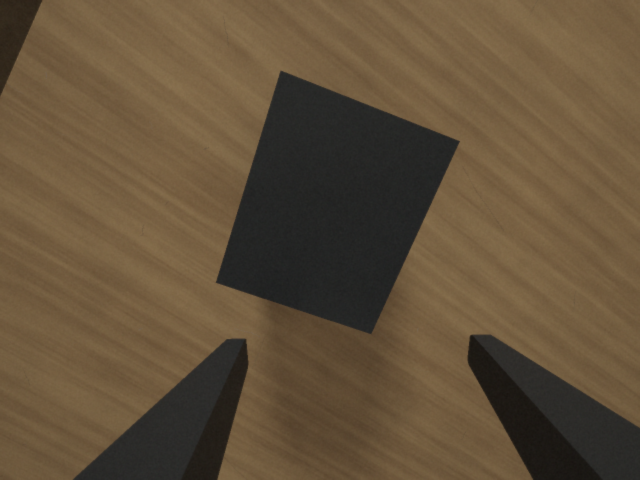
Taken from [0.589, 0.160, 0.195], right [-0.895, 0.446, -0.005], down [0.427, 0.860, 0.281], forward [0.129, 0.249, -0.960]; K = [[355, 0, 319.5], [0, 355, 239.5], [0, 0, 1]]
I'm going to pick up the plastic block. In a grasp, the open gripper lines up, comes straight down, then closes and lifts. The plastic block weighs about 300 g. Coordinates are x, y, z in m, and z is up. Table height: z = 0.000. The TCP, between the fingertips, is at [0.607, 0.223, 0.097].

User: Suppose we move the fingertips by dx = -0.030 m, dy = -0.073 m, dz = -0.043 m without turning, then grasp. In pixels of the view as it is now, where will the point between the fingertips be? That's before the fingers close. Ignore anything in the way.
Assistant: [337, 98]

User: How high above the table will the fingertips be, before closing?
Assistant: 0.054 m

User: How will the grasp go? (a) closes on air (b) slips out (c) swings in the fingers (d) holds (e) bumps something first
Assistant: b

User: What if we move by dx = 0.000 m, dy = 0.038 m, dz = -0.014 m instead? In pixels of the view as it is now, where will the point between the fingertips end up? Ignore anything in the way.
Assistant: [395, 405]

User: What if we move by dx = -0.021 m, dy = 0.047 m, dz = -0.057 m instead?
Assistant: [425, 341]

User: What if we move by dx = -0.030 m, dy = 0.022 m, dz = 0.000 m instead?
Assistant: [471, 366]
